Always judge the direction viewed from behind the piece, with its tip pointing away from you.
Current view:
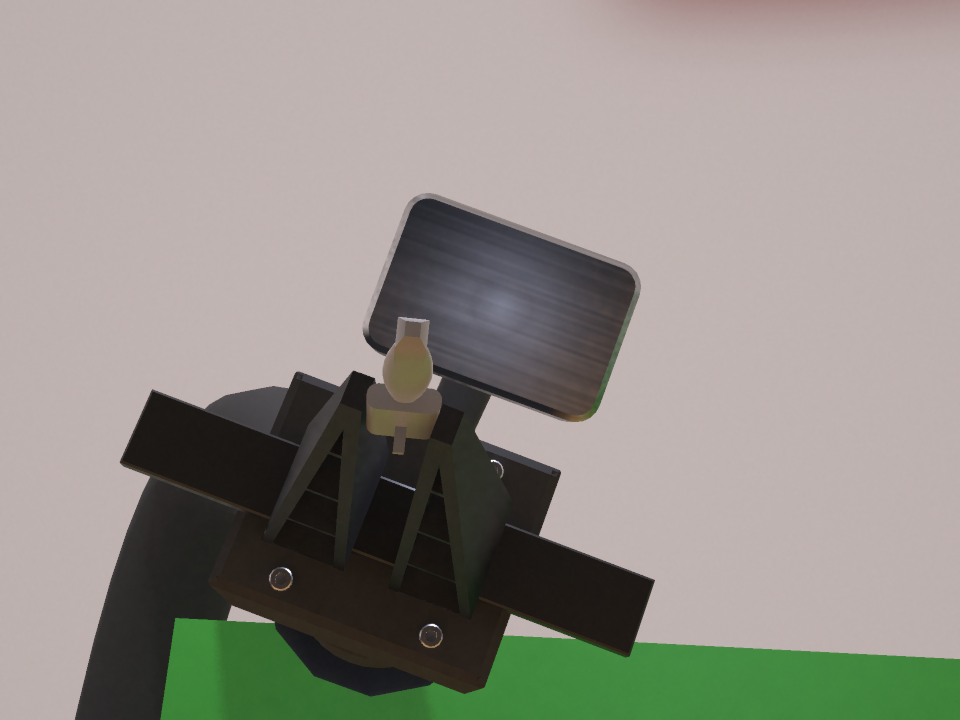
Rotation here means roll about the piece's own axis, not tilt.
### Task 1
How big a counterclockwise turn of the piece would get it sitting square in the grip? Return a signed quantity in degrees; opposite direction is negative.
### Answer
+15.3
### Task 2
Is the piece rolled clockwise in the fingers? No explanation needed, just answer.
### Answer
Yes
